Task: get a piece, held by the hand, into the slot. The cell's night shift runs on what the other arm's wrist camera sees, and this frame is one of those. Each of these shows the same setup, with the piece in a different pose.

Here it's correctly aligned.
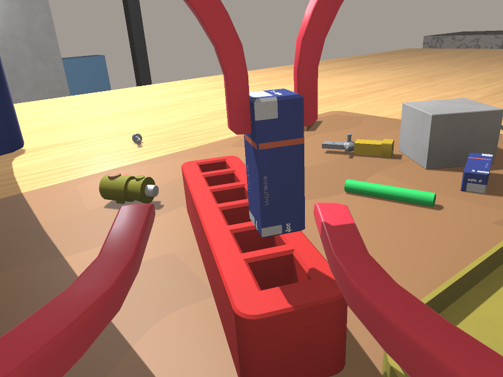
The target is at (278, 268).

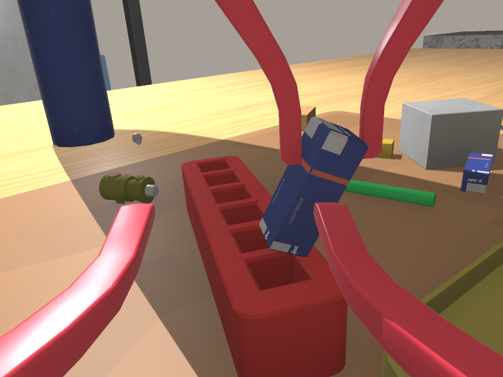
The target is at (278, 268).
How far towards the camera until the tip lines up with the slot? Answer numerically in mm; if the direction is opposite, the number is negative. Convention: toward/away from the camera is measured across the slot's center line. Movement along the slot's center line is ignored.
3.2
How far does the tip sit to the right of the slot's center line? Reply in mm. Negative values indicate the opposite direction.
1.6
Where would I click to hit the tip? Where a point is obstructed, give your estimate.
(281, 242)
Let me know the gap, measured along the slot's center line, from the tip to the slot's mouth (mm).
9.4 mm

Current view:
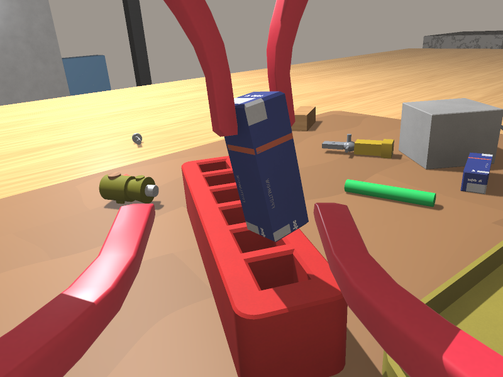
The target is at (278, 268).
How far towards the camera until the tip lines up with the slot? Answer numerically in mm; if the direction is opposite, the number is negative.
-1.8
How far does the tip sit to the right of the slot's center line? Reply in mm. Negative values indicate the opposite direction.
0.6
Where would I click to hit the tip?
(278, 227)
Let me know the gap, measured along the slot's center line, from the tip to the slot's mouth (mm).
18.2 mm

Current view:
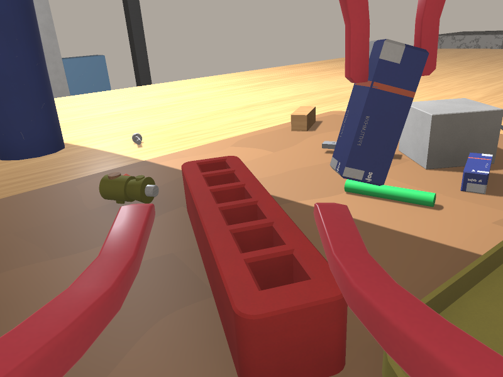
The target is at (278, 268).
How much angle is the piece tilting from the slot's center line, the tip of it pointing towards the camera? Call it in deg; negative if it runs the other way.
9
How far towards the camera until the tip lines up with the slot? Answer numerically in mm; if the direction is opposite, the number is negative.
14.0
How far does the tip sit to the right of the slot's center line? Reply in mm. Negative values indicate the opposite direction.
28.3
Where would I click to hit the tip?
(354, 176)
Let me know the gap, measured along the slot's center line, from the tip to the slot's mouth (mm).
31.6 mm

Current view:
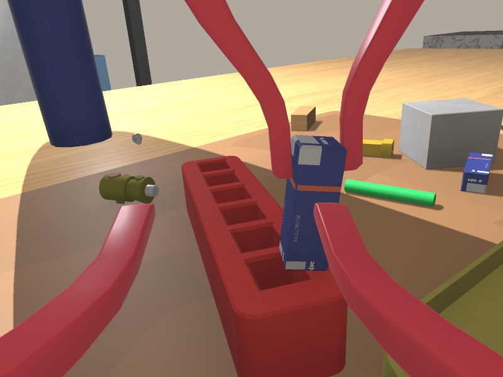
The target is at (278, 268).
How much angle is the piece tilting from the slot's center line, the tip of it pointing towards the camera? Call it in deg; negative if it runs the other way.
2
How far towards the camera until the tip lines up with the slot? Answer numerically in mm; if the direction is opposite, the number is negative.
3.3
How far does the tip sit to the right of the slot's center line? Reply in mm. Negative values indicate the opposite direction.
9.2
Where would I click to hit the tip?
(302, 260)
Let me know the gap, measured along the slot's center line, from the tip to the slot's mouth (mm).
1.2 mm

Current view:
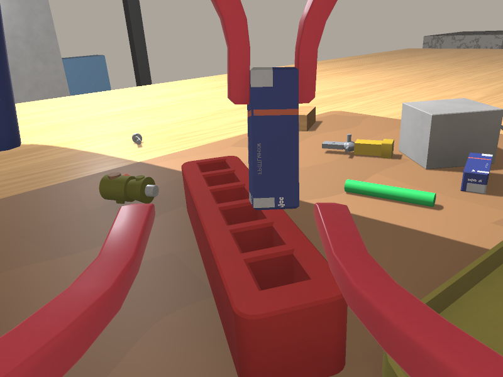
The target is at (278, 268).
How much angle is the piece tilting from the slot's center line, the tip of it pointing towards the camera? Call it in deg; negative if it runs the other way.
14
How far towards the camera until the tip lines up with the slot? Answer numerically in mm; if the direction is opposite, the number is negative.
2.0
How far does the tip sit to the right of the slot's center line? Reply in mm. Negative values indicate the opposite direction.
-0.9
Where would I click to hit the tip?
(273, 205)
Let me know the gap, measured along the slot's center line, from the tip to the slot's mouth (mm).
25.3 mm

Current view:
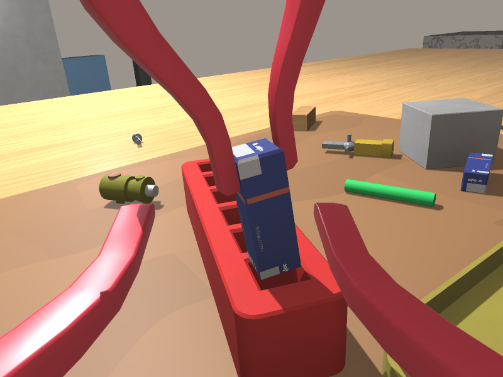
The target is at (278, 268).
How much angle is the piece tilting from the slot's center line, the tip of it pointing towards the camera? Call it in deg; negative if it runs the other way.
-3
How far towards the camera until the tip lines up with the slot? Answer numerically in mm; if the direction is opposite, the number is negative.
1.4
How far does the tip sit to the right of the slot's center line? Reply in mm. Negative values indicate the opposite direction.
-1.4
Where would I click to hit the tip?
(274, 263)
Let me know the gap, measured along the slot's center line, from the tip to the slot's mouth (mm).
1.1 mm

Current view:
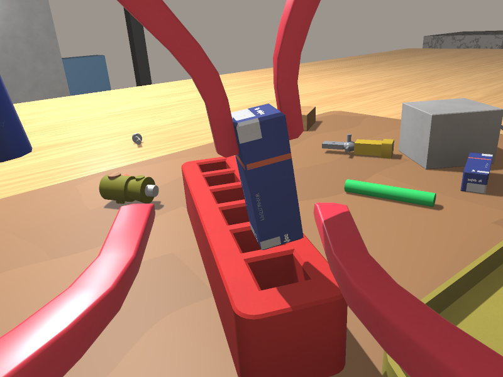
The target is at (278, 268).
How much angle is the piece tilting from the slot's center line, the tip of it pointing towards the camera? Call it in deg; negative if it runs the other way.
-4
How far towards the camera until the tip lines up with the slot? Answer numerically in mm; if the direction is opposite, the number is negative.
2.4
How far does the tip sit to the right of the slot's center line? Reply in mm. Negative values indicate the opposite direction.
-0.1
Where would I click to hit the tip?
(276, 235)
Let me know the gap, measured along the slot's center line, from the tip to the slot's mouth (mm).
13.0 mm
